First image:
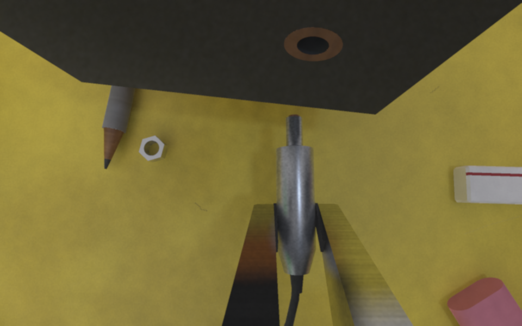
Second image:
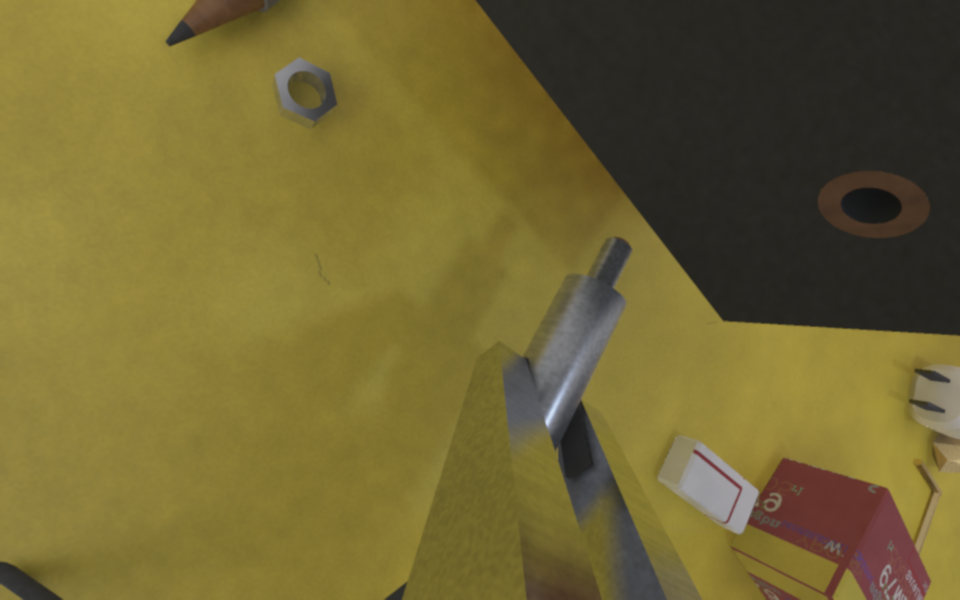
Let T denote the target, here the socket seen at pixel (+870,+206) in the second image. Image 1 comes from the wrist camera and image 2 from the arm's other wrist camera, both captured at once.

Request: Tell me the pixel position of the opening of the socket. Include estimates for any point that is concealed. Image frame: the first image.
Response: [312, 45]
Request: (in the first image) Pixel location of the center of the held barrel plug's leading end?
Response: [293, 116]
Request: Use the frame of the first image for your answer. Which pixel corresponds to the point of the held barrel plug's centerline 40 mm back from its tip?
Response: [296, 241]
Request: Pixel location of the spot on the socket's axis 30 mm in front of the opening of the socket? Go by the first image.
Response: [295, 214]
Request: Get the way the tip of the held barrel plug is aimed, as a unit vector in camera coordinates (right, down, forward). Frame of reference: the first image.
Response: [0.00, -0.99, 0.12]
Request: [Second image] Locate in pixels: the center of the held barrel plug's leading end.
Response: [620, 242]
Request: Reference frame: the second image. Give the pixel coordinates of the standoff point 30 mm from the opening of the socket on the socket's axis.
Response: [761, 428]
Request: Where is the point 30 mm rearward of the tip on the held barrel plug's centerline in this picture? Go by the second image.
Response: [547, 385]
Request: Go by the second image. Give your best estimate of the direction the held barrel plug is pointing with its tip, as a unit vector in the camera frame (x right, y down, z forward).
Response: [0.48, -0.84, 0.23]
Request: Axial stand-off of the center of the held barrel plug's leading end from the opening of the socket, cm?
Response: 0.0 cm
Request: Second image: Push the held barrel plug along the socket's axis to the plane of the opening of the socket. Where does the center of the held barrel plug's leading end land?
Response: [621, 241]
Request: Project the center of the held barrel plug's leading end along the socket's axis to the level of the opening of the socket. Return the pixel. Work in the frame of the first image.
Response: [294, 115]
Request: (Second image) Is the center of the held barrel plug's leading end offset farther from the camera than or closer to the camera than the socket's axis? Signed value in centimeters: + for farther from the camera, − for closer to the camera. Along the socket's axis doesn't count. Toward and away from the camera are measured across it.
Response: 3.0
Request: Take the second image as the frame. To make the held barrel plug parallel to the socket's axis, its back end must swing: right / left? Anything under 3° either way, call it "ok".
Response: left
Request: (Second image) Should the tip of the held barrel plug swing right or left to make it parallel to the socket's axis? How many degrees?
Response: right, 5°
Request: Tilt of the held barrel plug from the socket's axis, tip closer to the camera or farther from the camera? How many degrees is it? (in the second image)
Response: closer, 5°
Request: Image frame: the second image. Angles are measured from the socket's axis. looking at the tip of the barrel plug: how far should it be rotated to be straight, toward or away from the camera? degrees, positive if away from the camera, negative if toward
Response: +5°
